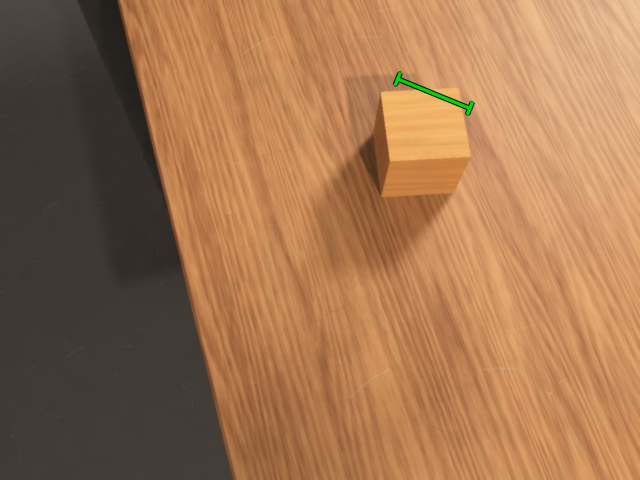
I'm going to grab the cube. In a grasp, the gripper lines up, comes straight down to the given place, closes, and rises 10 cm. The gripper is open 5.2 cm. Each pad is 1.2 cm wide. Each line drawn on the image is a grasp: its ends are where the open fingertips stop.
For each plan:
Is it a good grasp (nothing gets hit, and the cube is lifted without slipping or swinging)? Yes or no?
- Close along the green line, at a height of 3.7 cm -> No
